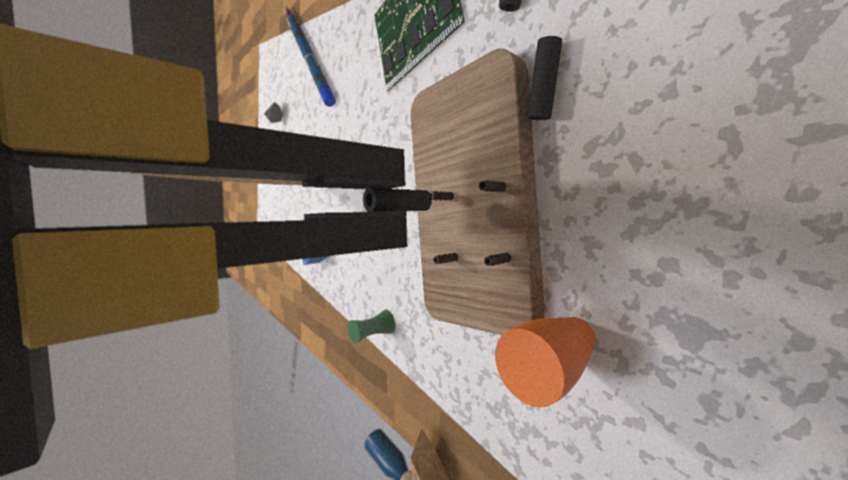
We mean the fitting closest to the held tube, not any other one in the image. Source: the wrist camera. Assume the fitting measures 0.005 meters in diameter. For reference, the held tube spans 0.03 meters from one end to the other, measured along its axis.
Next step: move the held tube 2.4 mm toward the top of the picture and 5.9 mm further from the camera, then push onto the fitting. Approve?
Yes. It's already straight, so go ahead.
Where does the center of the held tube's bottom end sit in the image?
(425, 200)
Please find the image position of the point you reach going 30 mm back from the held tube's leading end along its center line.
(369, 199)
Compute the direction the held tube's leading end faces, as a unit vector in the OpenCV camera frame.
[0.73, -0.06, 0.68]
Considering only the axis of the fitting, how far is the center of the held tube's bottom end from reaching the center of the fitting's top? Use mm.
8.9 mm
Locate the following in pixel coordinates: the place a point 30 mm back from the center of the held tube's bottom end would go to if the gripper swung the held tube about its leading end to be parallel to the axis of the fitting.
(369, 199)
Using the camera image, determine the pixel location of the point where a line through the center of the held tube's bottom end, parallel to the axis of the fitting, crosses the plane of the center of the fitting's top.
(439, 200)
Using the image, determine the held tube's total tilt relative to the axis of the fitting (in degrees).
0 deg
